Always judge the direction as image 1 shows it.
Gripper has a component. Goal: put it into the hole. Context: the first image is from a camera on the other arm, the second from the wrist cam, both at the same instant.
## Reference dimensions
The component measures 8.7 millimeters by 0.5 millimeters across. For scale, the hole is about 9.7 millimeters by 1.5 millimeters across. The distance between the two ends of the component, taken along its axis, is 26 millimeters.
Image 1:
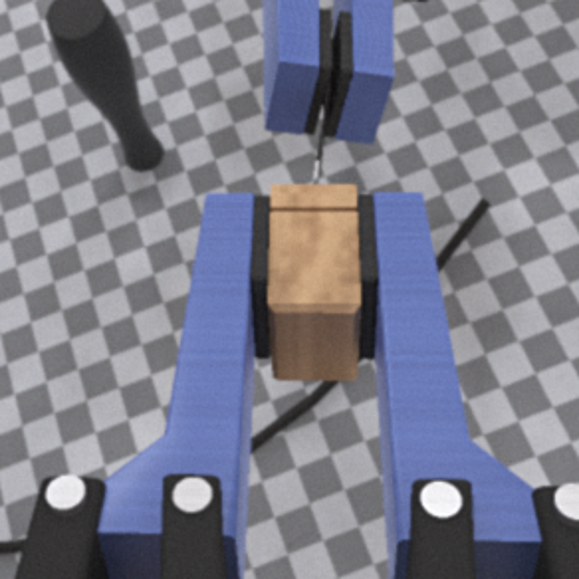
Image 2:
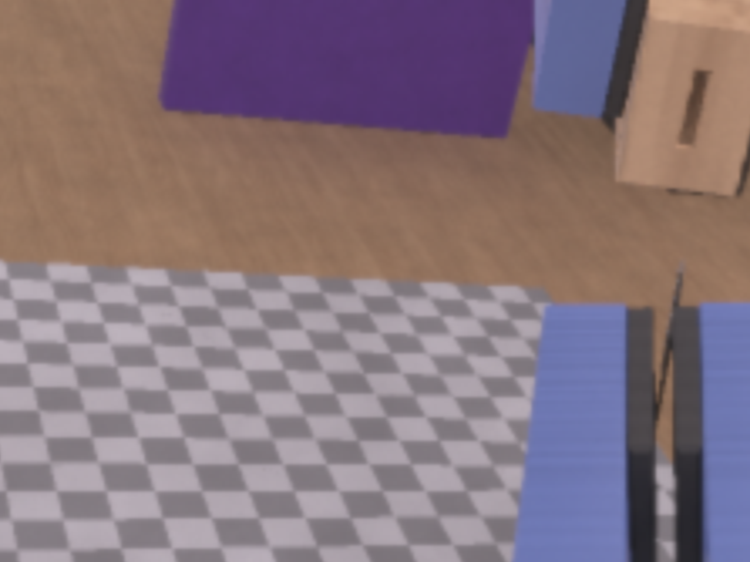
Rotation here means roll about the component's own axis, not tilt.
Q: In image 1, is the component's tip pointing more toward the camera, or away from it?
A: Toward

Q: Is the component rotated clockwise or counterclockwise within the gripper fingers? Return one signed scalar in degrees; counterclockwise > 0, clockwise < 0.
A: 10.9
